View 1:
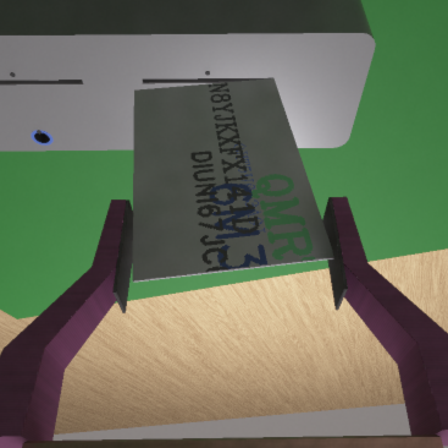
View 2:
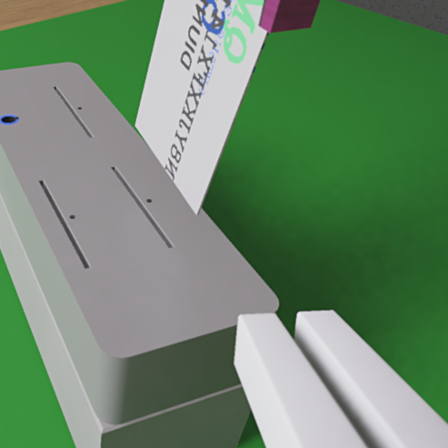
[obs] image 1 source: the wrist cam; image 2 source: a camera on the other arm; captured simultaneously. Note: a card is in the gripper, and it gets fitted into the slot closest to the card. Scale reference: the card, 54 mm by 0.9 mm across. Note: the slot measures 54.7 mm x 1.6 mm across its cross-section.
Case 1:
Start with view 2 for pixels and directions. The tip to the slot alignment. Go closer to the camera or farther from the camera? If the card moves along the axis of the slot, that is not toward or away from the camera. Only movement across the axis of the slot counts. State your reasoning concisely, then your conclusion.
View 2: tip at (164, 167), slot at (139, 203)
View 1: tip at (204, 84), slot at (208, 80)
Let g be the gap along the axis, d the offset away from view 2's camera, and s the offset to the right in view 2
s ≈ 7.7 mm
In view 2 it looks 14.4 mm out along the axis: 0.8 g + 0.6 d - 0.01 s = 14.4
In view 1 it looks -1.2 mm across the axis (right is positive): -0.9 d + 0.43 s = -1.2
Solving: g = 14.3 mm, d = 5.0 mm
=> Closer

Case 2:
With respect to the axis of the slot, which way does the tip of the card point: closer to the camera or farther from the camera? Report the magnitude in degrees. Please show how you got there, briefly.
If it were straight, the card would be seen about 57° from end-on
It's seen about 54° from end-on
Its rear end leans 57 - 54 = 3° closer to the camera, so its tip points farther from the camera
=> Farther, 3°

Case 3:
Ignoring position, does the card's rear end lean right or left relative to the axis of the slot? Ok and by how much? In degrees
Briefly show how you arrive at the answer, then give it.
Tip at (164, 167)
50 mm back along its center line: (202, 41)
If it were straight, that would be at (182, 34)
The difference has a component of 20.5 px right
At about 3.19 px/mm, that's 20.5 / 3.19 = 6.4 mm
Its rear end leans asin(6.4 / 50) = 7° that way, so its tip points left
=> Right, 7°

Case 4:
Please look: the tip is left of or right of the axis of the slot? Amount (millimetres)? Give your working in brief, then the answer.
Tip at (164, 167), slot at (139, 203)
Gap along the axis ≈ 14.4 mm
Pushed straight in, it lands at (160, 197)
Its miss has a component of 19.6 px right
Scale that way ≈ 2.55 px/mm
Offset = 19.6 / 2.55 = 7.7 mm
=> Right, 7.7 mm
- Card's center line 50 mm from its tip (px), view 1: (219, 175)
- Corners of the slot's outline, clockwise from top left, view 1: (144, 79), (271, 78), (271, 81), (144, 82)
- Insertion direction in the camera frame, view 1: [-0.01, -0.81, 0.58]
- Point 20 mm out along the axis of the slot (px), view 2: (144, 159)
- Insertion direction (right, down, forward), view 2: [-0.03, 0.75, 0.66]
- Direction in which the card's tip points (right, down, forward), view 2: [-0.15, 0.68, 0.71]
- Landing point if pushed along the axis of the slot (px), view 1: (205, 61)
